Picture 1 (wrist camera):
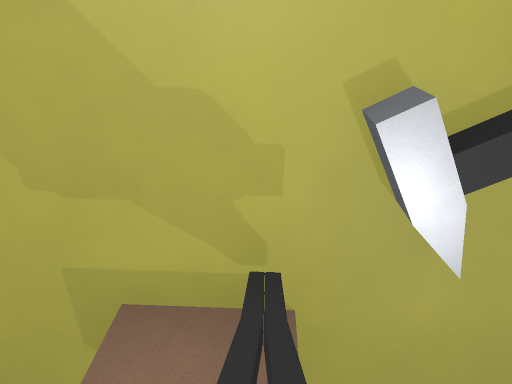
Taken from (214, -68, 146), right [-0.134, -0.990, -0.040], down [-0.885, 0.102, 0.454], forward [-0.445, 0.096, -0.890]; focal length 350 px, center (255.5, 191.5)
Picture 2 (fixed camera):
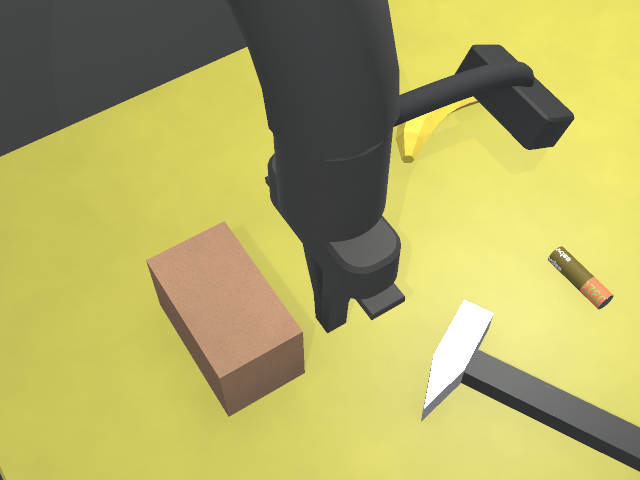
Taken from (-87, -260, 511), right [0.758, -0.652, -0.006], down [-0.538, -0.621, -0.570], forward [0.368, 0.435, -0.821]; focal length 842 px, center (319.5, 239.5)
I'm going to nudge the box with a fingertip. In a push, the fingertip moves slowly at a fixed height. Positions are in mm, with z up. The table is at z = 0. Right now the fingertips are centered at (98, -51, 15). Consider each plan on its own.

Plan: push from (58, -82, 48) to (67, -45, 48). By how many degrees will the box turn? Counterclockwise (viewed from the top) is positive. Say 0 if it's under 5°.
12

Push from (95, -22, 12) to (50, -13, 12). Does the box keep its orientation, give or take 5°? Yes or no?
Yes

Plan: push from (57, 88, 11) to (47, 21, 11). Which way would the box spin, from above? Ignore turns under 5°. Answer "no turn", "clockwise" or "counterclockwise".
no turn

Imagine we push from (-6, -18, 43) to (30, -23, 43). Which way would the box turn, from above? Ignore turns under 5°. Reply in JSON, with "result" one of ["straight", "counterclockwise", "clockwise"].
{"result": "counterclockwise"}

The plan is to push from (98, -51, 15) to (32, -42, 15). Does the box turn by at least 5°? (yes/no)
yes

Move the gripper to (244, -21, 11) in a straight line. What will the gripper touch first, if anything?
Nothing

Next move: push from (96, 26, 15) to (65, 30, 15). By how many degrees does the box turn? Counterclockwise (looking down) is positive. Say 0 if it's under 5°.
16

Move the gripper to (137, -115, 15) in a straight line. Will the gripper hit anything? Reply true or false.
true

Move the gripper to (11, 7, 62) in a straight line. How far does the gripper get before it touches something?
About 30 mm

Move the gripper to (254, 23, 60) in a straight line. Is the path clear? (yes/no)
yes
